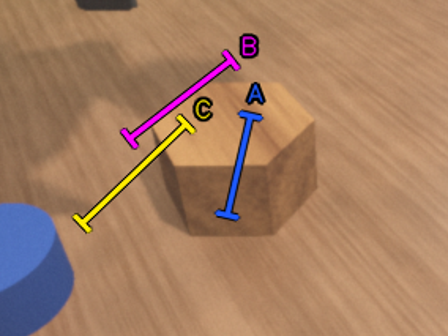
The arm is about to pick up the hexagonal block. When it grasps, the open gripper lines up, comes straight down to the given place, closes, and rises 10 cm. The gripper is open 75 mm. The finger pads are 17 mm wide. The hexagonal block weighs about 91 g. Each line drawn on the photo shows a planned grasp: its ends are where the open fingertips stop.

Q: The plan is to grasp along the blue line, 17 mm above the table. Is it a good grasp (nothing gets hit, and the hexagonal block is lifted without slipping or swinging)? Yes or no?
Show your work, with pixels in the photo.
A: Open fingertips: [250, 115] and [227, 215]
Way in: clear.
The fingers overlap it by 24 mm from their tips.
Width at the pads: 64 mm
Once gripped, the pads press on it head-on.
Weight: about 91 g
Center of mass: [237, 155], 2 mm horizontally from the middle of where it's gripped
The pads can hold that.
Answer: Yes
